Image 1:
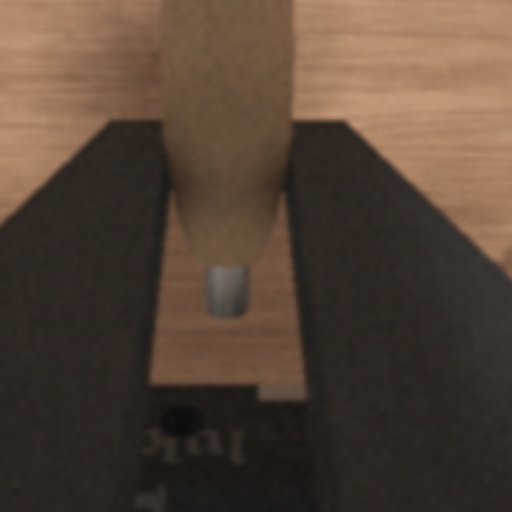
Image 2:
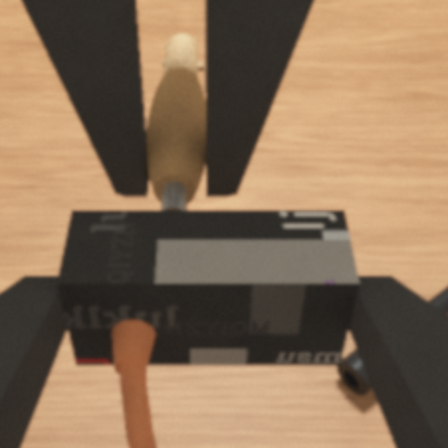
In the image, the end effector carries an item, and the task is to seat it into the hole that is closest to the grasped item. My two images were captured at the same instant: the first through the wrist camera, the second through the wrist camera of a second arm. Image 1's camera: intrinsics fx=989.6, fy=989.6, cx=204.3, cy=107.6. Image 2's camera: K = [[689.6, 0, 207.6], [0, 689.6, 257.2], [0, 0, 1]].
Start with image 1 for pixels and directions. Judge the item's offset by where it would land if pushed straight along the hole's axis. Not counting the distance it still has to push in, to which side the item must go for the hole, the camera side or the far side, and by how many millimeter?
To the camera side, 2.9 mm.
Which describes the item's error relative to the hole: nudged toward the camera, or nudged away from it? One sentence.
It's nudged away from the camera.
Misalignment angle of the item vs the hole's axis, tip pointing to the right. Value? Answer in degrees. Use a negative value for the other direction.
0
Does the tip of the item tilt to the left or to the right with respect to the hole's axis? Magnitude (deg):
0 degrees
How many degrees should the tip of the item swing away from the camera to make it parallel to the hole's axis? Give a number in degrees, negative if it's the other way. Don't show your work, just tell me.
0
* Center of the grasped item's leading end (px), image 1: (227, 306)
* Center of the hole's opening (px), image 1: (182, 421)
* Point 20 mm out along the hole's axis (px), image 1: (179, 249)
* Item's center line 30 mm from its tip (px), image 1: (227, 18)
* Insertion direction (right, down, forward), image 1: [0.01, 0.93, 0.37]
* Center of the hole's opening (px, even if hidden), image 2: (141, 252)
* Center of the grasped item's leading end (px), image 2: (173, 216)
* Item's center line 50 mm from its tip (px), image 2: (181, 64)
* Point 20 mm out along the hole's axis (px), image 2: (148, 172)
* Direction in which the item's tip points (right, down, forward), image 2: [0.00, 0.72, -0.70]
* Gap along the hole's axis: 11.8 mm
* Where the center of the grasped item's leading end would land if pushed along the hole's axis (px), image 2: (170, 266)
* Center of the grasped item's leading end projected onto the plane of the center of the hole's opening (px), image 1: (227, 402)
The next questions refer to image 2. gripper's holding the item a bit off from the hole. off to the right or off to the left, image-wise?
to the right
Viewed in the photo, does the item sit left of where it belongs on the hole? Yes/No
No
